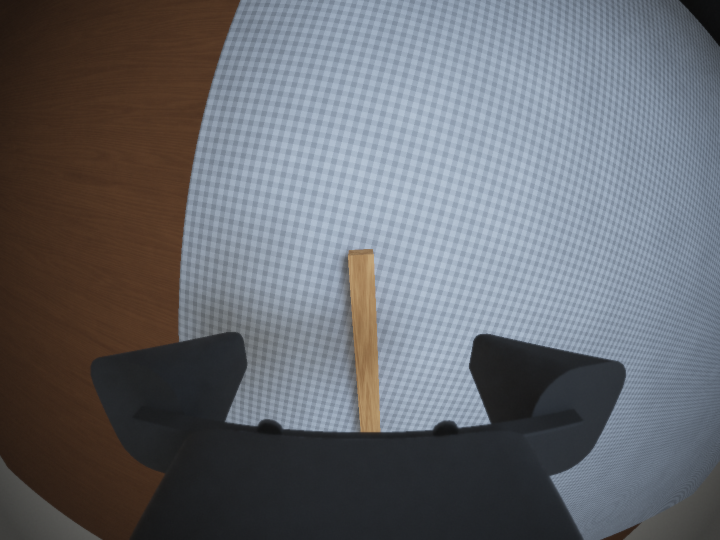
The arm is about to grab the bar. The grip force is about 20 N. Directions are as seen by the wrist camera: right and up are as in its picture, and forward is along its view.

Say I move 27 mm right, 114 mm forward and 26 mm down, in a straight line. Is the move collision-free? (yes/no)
yes

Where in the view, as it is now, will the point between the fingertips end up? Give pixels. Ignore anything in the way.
[397, 347]

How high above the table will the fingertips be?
18 mm
